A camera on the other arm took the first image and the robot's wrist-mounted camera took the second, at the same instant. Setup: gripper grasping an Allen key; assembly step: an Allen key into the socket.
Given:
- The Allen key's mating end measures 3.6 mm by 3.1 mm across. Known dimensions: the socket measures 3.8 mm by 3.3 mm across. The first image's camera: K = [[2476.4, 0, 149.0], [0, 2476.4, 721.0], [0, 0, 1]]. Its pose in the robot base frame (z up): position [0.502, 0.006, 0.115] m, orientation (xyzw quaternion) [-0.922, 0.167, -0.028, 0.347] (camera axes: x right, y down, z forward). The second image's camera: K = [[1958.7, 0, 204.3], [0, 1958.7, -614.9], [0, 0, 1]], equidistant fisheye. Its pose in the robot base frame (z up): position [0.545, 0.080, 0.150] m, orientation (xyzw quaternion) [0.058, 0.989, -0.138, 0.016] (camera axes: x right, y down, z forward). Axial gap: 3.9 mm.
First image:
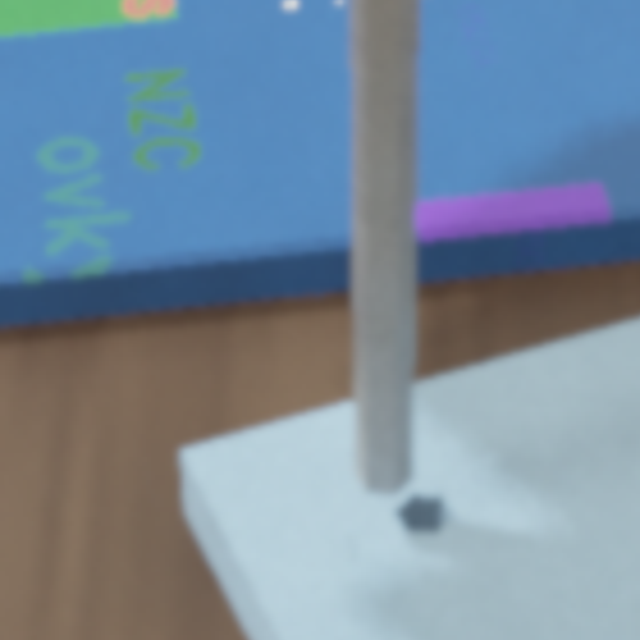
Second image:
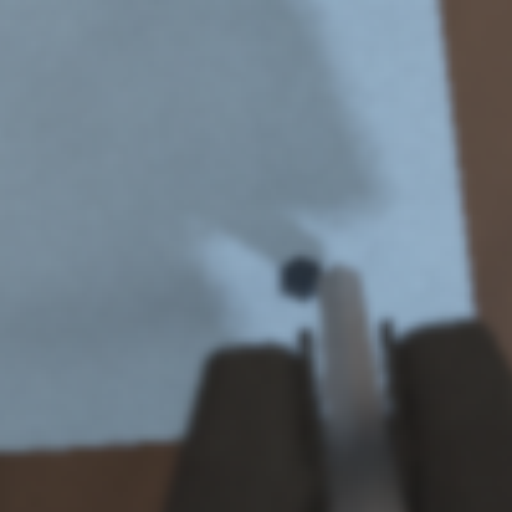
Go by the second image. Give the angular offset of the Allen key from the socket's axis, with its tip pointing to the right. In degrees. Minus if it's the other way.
-0.1
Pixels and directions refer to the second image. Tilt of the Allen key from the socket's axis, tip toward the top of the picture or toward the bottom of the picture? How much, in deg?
0.7° up
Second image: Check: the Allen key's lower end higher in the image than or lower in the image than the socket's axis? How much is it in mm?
0 mm
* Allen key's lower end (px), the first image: (383, 479)
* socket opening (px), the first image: (424, 513)
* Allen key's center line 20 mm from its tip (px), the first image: (384, 212)
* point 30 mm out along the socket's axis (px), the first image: (435, 110)
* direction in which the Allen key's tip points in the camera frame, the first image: [0.07, 0.66, 0.75]
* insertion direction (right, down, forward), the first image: [0.06, 0.65, 0.76]
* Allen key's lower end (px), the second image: (340, 285)
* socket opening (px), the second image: (301, 279)
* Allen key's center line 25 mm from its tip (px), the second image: (349, 366)
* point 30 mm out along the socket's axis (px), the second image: (301, 369)
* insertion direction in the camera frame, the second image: [0.05, 0.27, 0.96]
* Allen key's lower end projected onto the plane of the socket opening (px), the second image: (338, 276)
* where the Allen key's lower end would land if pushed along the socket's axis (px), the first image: (383, 525)
